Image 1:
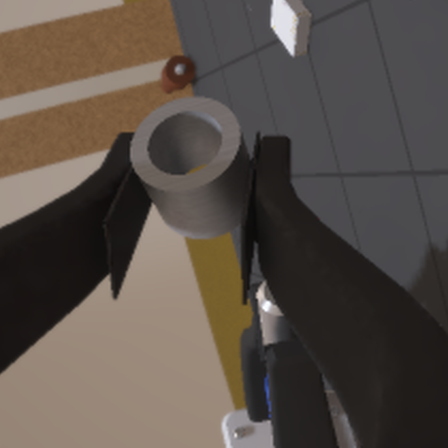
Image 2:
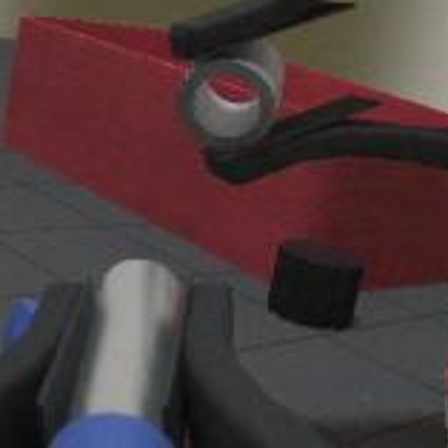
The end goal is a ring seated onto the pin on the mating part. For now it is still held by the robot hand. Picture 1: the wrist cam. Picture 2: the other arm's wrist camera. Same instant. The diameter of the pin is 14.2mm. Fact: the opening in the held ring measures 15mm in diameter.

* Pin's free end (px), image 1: (281, 291)
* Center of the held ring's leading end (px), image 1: (207, 193)
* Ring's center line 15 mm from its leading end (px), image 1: (190, 154)
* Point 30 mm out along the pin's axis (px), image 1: (275, 224)
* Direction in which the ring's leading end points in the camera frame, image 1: [0.13, 0.59, 0.80]
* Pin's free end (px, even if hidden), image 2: (140, 293)
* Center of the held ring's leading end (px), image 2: (226, 106)
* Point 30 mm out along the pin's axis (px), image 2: (150, 230)
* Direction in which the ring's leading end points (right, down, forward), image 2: [-0.09, 0.53, -0.85]
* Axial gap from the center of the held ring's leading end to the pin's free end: 63.2 mm
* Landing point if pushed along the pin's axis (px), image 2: (227, 202)
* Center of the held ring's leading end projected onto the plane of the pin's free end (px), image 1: (236, 347)
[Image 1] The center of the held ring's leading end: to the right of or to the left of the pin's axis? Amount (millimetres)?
Left, 14.6 mm
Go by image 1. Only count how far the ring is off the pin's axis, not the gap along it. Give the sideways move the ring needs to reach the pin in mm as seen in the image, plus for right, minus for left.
+14.6 mm
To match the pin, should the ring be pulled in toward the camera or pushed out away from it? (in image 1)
Pushed out
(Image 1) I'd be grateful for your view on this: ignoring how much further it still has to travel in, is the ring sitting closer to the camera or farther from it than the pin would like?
closer
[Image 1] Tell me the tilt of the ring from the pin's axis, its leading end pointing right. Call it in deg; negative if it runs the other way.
8
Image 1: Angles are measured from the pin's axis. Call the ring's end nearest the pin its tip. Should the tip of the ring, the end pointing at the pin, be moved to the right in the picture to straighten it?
No
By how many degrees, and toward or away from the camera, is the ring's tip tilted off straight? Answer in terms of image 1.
9 degrees, away from the camera.
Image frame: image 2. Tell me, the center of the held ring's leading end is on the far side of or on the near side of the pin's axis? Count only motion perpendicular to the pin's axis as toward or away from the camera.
Near side
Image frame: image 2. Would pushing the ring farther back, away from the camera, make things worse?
No
